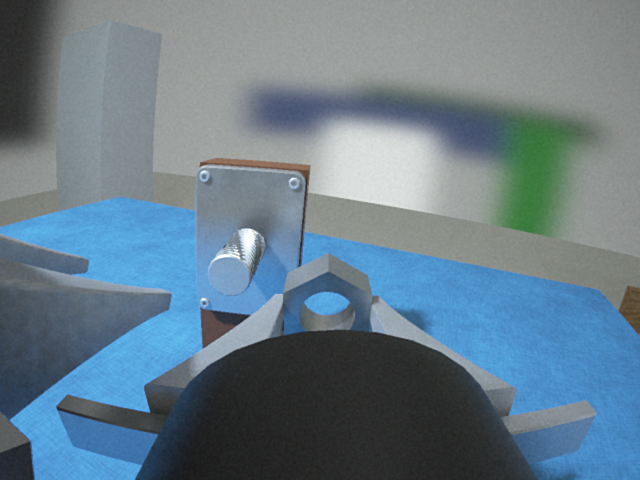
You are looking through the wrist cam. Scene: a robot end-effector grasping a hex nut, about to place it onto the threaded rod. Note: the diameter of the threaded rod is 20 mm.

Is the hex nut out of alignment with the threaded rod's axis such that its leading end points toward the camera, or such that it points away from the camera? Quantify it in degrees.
toward, 3°

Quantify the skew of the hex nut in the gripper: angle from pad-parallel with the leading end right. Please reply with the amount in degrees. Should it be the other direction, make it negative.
1

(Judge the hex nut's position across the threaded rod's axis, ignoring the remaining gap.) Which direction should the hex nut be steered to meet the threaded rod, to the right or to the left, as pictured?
It should be steered to the left.

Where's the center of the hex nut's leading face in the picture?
(327, 294)

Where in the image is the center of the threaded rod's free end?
(228, 276)

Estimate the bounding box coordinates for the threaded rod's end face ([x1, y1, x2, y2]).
[208, 256, 249, 295]

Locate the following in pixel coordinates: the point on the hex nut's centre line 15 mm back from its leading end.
(326, 313)

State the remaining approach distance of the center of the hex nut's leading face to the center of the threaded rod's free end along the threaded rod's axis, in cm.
0.5 cm

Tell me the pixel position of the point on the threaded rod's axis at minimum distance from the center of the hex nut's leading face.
(225, 281)

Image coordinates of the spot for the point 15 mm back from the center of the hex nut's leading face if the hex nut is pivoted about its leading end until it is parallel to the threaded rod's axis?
(327, 311)

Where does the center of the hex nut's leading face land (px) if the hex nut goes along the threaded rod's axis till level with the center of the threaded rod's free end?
(326, 289)
